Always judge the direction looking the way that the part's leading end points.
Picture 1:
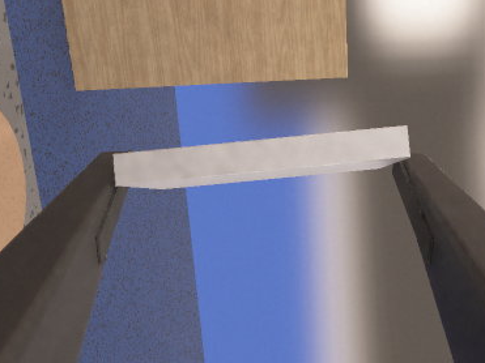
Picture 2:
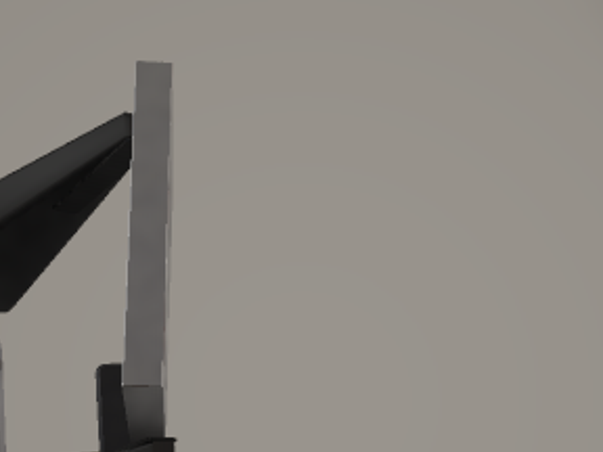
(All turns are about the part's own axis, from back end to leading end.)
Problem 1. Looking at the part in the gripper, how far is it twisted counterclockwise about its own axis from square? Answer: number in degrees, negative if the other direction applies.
6
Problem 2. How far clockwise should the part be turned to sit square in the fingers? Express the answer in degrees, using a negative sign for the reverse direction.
6
